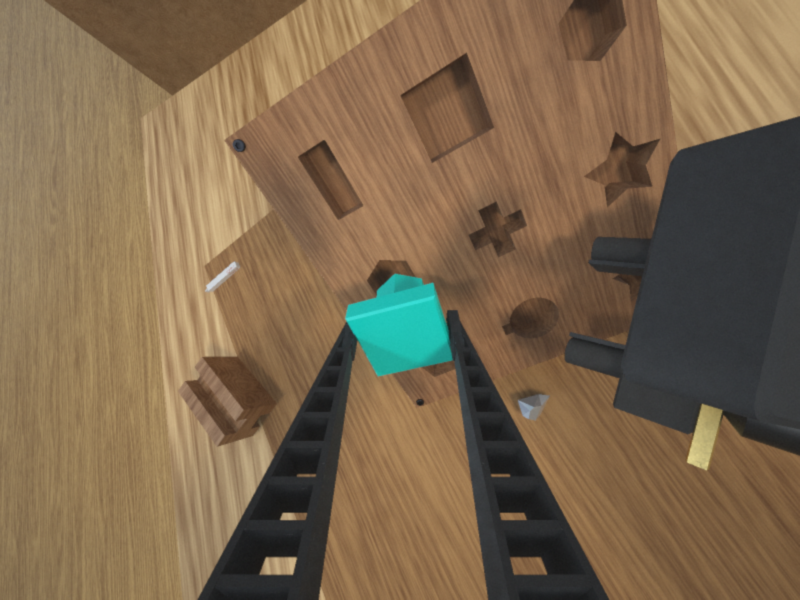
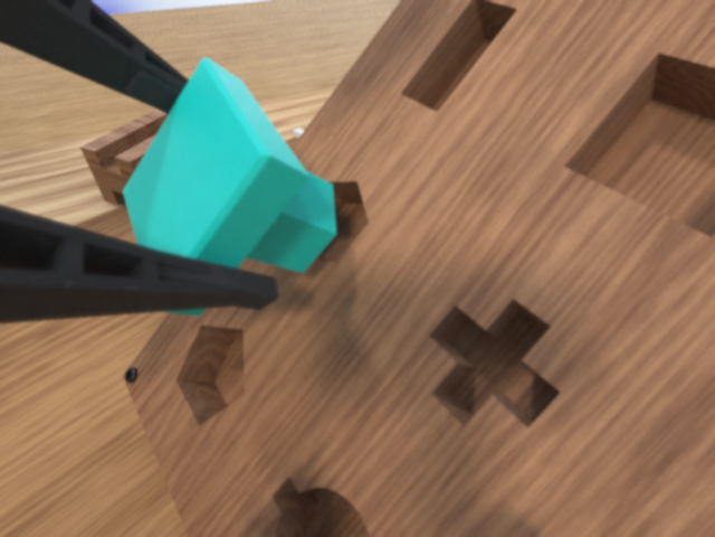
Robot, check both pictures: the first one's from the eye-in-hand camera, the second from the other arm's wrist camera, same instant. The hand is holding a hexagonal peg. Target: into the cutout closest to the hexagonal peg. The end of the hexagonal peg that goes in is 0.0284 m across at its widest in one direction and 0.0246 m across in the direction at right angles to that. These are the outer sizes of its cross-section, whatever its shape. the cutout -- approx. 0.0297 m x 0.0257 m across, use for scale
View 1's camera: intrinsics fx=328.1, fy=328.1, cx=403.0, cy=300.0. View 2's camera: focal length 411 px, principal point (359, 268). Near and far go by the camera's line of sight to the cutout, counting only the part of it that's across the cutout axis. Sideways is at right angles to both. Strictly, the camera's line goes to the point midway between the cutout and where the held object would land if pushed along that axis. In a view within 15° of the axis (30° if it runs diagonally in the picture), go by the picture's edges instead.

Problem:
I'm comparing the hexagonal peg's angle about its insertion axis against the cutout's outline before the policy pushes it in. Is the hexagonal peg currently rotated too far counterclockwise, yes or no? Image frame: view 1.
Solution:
No.
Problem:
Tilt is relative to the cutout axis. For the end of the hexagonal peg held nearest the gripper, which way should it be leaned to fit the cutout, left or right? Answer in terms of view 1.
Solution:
left
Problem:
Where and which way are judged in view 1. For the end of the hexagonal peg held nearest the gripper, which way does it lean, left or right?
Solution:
right
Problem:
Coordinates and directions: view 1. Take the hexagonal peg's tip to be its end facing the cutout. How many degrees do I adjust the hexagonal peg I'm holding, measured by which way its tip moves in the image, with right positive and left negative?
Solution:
2°
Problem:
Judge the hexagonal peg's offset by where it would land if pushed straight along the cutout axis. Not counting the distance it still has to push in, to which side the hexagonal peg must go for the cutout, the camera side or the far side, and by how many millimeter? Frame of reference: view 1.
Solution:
To the camera side, 1.0 mm.
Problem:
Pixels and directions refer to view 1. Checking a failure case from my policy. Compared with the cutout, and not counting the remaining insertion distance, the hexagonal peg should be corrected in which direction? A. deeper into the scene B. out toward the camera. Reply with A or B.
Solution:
B
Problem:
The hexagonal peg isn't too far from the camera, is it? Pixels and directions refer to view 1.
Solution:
Yes, it is.
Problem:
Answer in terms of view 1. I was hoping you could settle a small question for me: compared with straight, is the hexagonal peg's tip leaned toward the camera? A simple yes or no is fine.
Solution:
Yes
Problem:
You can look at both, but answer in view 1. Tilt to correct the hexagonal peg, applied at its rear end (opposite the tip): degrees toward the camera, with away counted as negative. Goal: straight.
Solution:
8°
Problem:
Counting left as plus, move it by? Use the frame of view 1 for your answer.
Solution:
6.6 mm
